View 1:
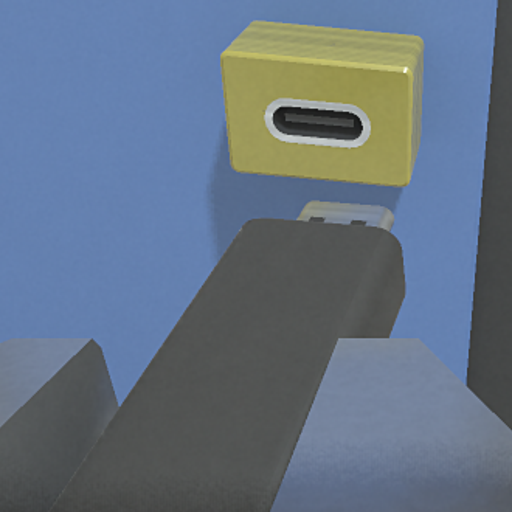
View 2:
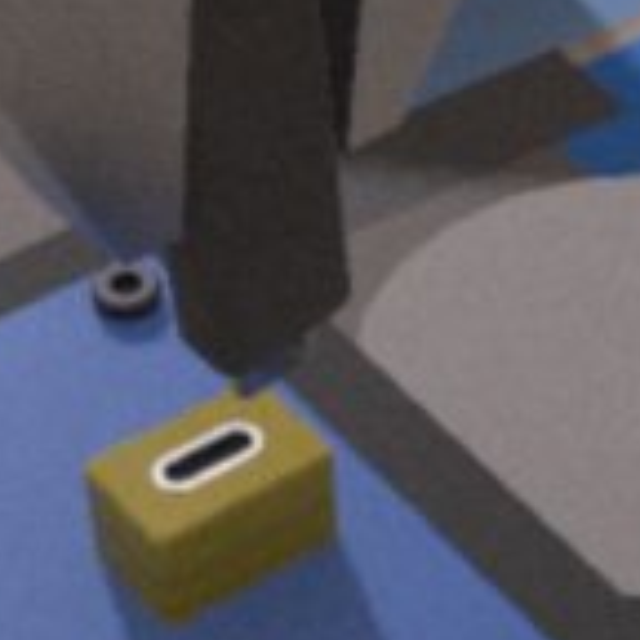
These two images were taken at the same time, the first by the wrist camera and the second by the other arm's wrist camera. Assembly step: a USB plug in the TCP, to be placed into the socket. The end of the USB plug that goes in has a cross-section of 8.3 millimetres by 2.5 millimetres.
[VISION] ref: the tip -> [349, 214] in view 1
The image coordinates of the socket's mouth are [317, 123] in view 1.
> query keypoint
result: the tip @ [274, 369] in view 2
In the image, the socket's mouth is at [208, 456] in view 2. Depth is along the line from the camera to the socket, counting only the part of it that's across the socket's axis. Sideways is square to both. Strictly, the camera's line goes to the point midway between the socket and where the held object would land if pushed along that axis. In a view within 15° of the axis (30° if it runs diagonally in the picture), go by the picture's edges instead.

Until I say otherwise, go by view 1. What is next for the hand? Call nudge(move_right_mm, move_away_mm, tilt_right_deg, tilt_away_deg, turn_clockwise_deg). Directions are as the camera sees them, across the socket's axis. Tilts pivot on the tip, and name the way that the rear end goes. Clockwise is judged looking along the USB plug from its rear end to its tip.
nudge(-6.0, -1.8, 3, -8, 5)
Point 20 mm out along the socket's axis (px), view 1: [265, 219]
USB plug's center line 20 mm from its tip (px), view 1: [272, 362]
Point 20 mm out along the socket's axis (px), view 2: [188, 278]
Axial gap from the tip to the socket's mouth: 10.3 mm
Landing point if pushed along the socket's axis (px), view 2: [281, 458]
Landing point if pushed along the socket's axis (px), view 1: [367, 166]
